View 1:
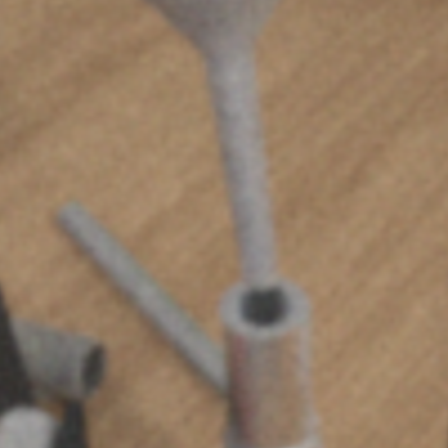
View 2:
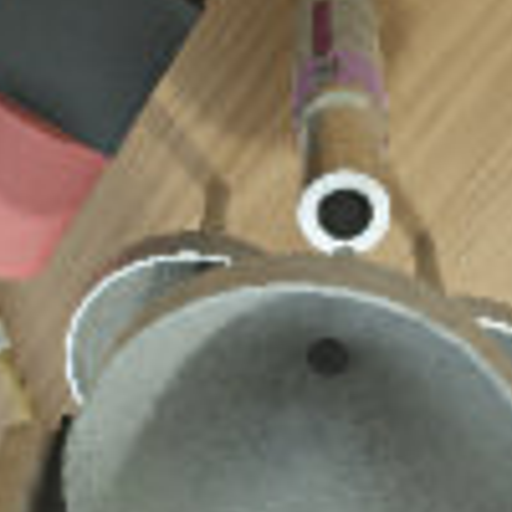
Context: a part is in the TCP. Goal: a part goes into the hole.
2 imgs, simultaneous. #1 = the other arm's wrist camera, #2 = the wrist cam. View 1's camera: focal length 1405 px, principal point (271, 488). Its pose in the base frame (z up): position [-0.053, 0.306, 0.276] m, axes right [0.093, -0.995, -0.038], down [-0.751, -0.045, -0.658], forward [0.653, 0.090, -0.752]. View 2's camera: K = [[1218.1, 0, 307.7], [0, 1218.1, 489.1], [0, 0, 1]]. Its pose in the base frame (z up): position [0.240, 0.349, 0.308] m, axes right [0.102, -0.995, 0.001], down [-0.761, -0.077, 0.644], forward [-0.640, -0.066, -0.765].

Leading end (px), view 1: (261, 279)
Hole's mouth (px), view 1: (264, 306)
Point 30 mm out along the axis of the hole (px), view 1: (256, 168)
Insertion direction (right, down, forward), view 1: [0.04, 0.66, 0.75]
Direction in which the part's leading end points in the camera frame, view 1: [0.12, 0.77, 0.63]
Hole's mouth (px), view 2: (344, 214)
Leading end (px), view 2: (344, 261)
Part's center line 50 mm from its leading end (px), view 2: (324, 383)
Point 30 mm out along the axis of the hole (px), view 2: (349, 301)
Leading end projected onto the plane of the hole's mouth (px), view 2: (343, 234)
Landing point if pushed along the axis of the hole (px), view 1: (263, 321)

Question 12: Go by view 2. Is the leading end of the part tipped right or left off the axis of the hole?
Right

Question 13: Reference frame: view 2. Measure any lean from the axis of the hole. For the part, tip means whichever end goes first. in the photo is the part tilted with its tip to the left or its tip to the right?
right

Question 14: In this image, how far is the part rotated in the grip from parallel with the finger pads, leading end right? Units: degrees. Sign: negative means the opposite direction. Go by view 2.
5

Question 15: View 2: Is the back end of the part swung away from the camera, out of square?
No

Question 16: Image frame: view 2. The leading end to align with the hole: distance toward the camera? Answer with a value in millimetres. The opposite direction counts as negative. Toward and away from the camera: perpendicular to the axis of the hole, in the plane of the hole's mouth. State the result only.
4.1

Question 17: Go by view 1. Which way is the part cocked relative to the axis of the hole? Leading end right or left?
Right

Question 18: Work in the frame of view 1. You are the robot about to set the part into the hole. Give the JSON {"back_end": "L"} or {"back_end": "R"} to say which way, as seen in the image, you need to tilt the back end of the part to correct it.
{"back_end": "R"}
